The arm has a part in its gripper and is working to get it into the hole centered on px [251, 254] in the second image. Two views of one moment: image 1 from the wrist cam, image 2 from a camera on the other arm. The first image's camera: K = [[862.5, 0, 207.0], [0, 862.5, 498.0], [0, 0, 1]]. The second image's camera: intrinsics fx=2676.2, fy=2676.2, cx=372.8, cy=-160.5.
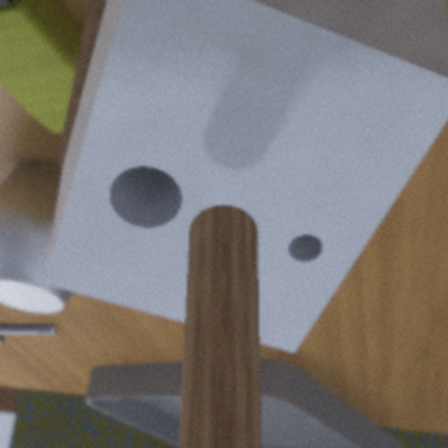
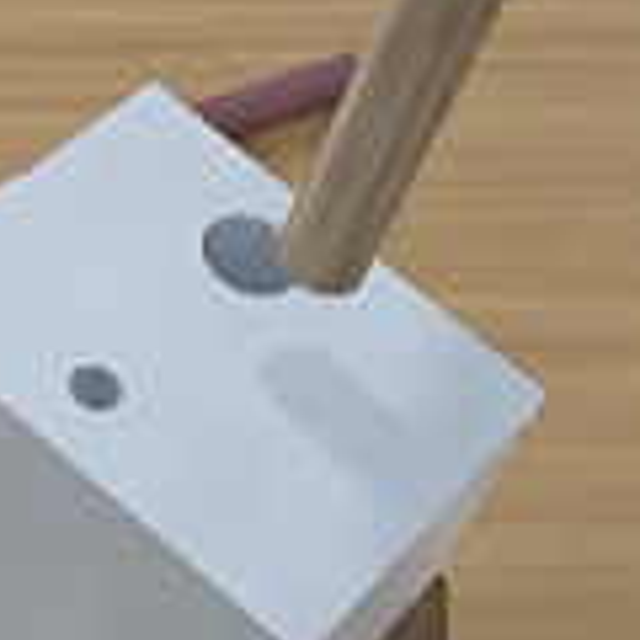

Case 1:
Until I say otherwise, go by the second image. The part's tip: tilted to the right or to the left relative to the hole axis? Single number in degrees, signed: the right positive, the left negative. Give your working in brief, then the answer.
Tip at (316, 267)
30 mm back along its center line: (425, 43)
If it were straight, that would be at (430, 48)
The difference has a component of 6.6 px to the left
At about 11.36 px/mm, that's 6.6 / 11.36 = 0.6 mm
Its tail end leans asin(0.6 / 30) = 1° that way, so its tip points to the right
So: 1
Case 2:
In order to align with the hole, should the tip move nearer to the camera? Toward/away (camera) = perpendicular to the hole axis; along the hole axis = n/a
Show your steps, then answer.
The second image: tip at (316, 267), hole at (251, 254)
The first image: tip at (223, 227), hole at (145, 198)
Let g be the gap along the axis, d the offset away from the second image's camera, and s the offset to the right in the second image
s ≈ 6.2 mm
In the second image it looks 1.7 mm out along the axis: 0.71 g + 0.7 d - 0.01 s = 1.7
In the first image it looks 10.5 mm across the axis (right is positive): -1.0 d - 0.05 s = 10.5
Solving: g = 13.1 mm, d = -10.8 mm
So: No
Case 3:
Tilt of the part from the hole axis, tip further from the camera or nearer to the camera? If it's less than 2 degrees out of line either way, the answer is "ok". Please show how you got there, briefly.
If it were straight, the part would be seen about 46° from end-on
It's seen about 46° from end-on
Its tail end leans 46 - 46 = 0°
So: ok
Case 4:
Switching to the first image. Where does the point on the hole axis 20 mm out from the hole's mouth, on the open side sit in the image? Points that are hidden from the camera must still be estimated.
(138, 293)
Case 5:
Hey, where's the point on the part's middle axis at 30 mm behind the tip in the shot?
(221, 403)
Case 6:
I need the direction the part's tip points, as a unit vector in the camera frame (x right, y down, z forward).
[0.02, -0.84, 0.54]
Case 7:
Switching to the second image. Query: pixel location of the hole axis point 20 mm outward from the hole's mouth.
(317, 121)
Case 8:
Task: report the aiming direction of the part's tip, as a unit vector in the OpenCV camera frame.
[-0.33, 0.75, 0.57]
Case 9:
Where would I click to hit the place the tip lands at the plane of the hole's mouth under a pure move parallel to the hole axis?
(271, 354)
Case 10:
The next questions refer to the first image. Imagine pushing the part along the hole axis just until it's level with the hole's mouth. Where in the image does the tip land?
(223, 166)
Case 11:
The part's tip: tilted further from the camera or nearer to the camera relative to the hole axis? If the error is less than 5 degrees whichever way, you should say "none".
none
